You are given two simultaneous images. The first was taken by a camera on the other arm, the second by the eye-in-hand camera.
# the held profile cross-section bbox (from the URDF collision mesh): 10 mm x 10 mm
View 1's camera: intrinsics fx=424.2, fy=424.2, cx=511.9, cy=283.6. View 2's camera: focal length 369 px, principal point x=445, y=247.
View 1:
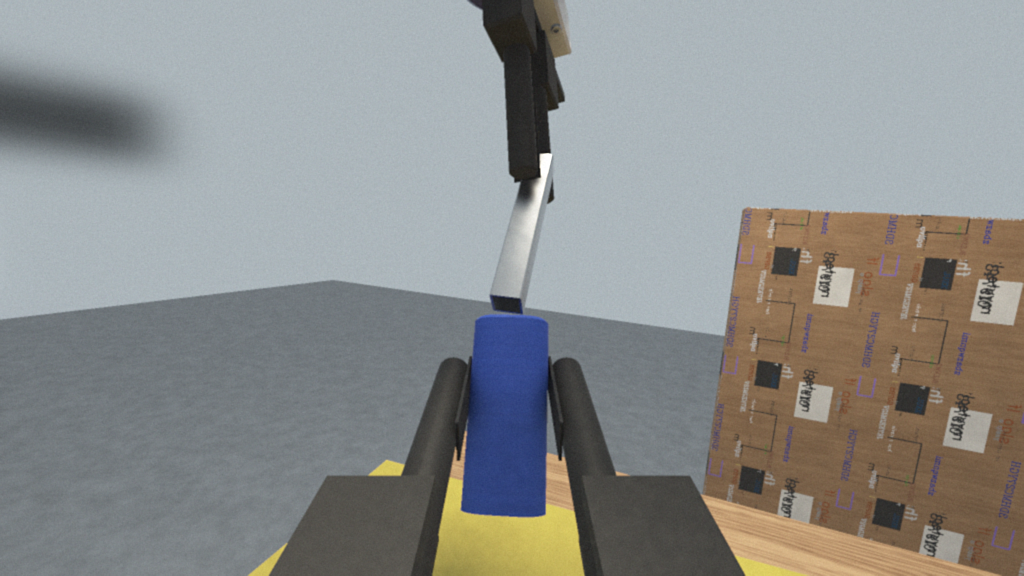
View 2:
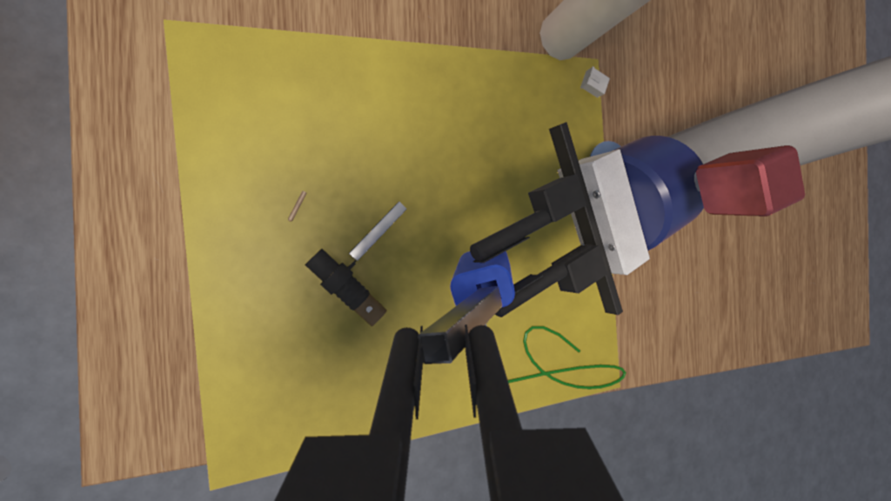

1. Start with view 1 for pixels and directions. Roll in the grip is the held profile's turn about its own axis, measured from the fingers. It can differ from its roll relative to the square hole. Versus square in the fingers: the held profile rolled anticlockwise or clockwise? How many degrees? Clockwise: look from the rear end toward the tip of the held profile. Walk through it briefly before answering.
Across its tip, its midline runs from x=491, y=302 to x=522, y=306
Square in the fingers, that would run from x=491, y=304 to x=521, y=305
So it's rolled about 11° anticlockwise
Answer: anticlockwise, 11°

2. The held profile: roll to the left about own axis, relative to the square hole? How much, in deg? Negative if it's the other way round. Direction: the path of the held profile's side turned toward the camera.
4

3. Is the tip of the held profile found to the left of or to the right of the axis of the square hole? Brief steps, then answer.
Tip at x=506, y=304, square hole at x=508, y=324
Gap along the axis ≈ 6.3 mm
Pushed straight in, it lands at x=505, y=324
Its miss has a component of 2.9 px to the left
Scale that way ≈ 3.25 px/mm
Offset = 2.9 / 3.25 = 0.9 mm
Answer: left

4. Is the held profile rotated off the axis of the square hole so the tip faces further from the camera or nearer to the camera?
nearer

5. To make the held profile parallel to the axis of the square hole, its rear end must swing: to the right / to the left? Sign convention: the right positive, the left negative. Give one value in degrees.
-9

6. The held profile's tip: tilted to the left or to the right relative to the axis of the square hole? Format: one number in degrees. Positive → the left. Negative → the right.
9
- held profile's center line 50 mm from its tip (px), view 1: x=534, y=191
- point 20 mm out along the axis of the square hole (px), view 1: x=511, y=265
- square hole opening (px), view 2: x=488, y=291
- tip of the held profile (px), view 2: x=490, y=297
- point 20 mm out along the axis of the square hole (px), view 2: x=488, y=306
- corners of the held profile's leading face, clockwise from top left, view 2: x=478, y=288, x=498, y=285, x=502, y=306, x=482, y=308
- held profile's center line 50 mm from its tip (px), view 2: x=452, y=332
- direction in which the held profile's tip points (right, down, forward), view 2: [0.38, -0.12, 0.92]
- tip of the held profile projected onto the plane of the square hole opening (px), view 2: x=490, y=293
